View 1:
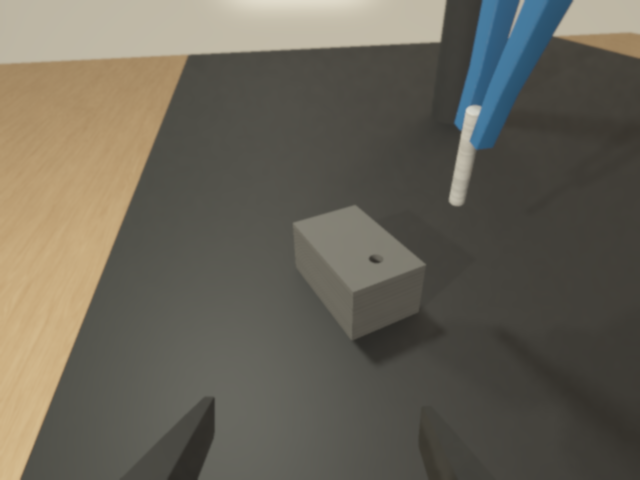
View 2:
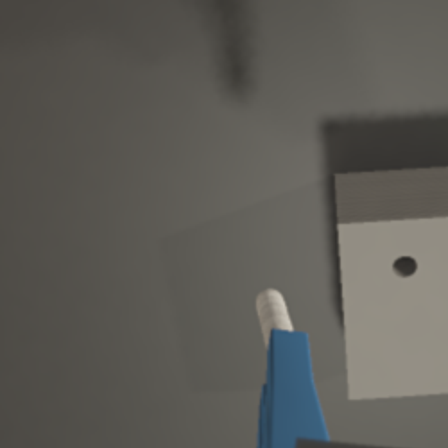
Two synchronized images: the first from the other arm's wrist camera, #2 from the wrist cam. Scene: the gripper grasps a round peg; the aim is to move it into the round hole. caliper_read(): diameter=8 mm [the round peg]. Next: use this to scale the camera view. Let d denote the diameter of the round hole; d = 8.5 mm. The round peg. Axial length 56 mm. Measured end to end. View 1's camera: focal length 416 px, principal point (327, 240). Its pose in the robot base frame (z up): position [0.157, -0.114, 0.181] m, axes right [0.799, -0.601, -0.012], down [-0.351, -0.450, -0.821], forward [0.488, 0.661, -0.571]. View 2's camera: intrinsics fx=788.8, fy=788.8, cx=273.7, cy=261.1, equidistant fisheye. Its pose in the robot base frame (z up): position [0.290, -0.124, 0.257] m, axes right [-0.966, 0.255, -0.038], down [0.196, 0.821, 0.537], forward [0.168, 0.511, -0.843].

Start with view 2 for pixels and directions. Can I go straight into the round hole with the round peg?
Not yet. Tilt the round peg's tail end 10° left and 11° to the far side, pivoting on its tip. Move the round peg 43 mm right and 11 mm to the far side. Then guide it straight in.
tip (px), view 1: (456, 201)
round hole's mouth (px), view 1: (376, 258)
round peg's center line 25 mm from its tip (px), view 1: (464, 164)
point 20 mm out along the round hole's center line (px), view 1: (378, 229)
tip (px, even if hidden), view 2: (269, 301)
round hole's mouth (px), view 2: (404, 266)
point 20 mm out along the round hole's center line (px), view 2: (411, 301)
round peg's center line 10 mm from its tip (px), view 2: (273, 315)
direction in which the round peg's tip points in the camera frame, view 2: [-0.12, -0.36, 0.93]
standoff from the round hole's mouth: 32 mm
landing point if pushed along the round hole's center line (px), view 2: (273, 245)
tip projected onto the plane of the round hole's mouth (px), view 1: (447, 248)
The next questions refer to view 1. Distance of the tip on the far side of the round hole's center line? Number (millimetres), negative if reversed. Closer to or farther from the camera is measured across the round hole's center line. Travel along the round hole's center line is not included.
20
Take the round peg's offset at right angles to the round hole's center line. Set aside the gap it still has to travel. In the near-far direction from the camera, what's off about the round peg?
It's too far from the camera.
